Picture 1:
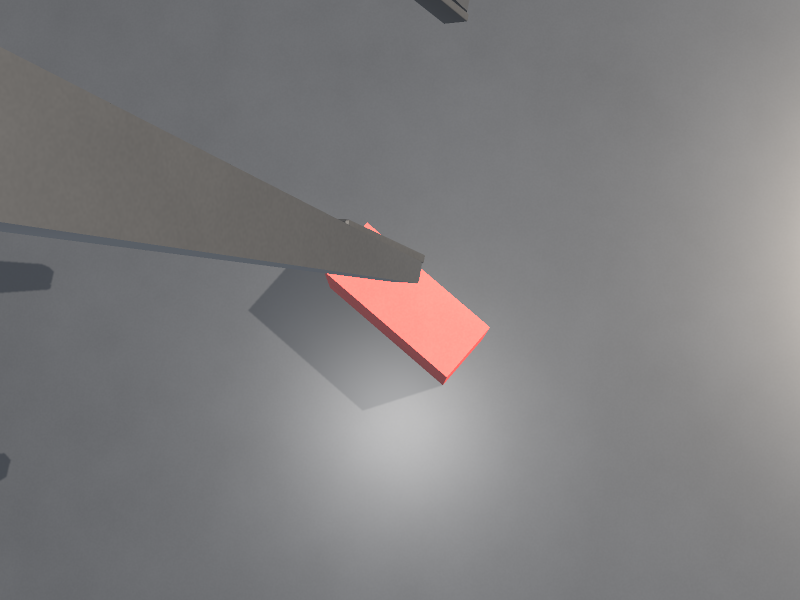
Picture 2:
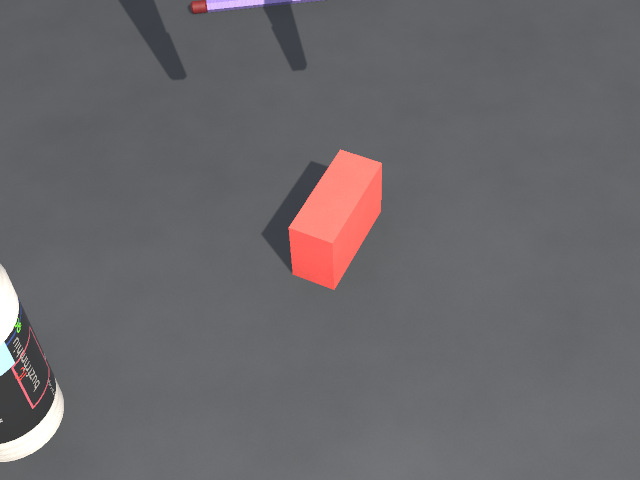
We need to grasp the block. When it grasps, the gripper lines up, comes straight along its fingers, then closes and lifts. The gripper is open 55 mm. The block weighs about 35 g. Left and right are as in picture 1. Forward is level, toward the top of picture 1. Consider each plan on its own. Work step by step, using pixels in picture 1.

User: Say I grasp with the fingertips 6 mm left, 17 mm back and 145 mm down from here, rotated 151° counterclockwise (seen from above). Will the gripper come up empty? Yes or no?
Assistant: Open fingertips: [355, 365] and [455, 246]
Their height above the table: 8 mm
Way in: clear.
The fingers overlap it by 34 mm from their tips.
Width at the pads: 21 mm
Once gripped, the pads press on it head-on.
Weight: about 35 g
Center of mass: [406, 306]
The pads can hold that.
Answer: No

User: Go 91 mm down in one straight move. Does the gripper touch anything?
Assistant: Path of the gripper's tip: [435, 137] to [425, 224]
Height above the table: 153 mm to 62 mm
Nothing is in the way.
Answer: No
